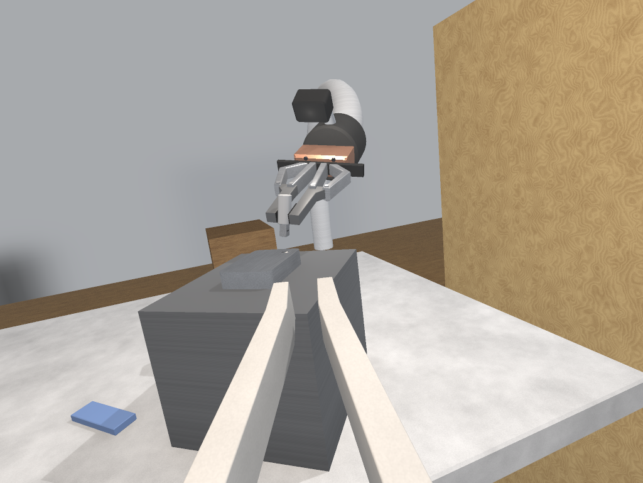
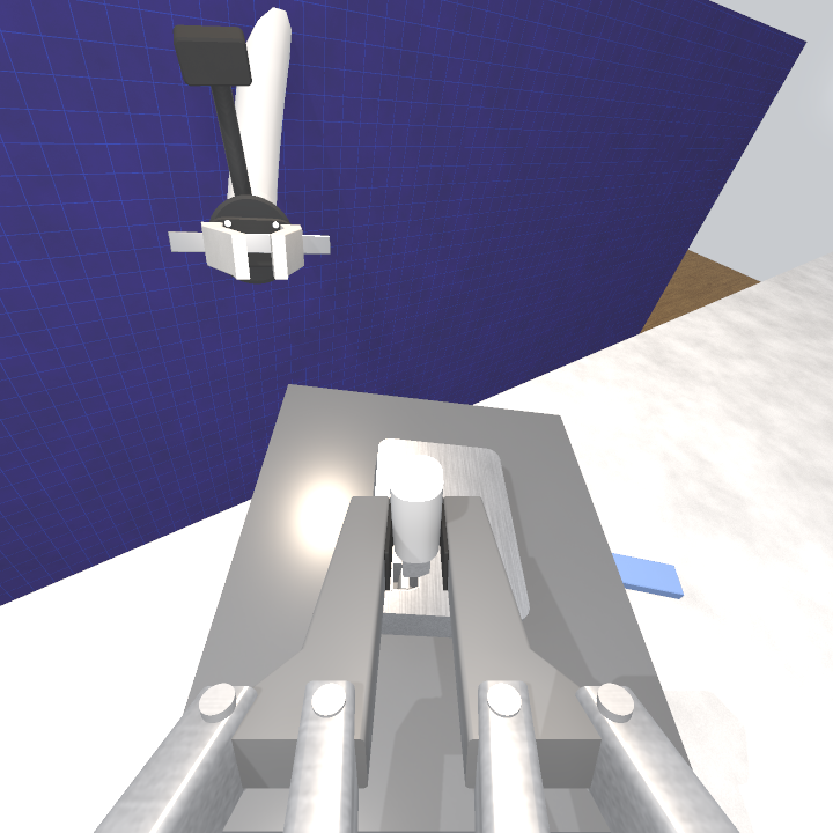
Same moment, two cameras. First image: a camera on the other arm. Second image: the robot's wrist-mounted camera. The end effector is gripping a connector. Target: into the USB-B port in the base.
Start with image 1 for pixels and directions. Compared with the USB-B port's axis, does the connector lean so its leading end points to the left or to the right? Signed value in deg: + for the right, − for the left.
-9
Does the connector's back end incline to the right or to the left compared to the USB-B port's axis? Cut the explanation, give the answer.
Right
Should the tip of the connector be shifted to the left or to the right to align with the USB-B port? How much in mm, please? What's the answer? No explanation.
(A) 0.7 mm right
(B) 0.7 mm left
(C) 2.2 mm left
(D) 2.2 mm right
B
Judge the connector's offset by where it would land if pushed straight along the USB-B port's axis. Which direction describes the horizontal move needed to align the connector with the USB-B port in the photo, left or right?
Left
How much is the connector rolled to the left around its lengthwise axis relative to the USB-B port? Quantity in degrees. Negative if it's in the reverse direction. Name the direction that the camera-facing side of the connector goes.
1
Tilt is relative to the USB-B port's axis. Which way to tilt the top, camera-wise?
Away from the camera.
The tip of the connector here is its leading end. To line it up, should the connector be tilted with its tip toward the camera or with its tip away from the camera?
Tilt it 2° with its tip toward the camera.
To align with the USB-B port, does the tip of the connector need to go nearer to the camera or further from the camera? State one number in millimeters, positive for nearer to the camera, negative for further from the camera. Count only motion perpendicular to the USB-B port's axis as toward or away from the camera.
3.9
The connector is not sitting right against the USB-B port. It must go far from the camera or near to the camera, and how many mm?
Near to the camera, by 3.9 mm.
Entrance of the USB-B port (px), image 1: (285, 251)
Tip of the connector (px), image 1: (284, 235)
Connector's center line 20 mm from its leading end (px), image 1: (284, 215)
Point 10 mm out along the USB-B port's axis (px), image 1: (284, 241)
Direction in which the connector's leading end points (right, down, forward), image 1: [-0.04, 0.97, 0.23]
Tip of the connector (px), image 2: (416, 563)
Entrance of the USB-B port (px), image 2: (405, 576)
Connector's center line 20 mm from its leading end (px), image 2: (416, 524)
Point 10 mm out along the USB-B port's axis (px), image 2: (410, 559)
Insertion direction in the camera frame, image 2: [-0.16, 0.73, 0.66]
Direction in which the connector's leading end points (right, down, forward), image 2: [0.00, 0.72, 0.70]
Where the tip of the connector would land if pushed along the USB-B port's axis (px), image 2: (408, 589)
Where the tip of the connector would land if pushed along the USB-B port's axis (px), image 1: (286, 250)
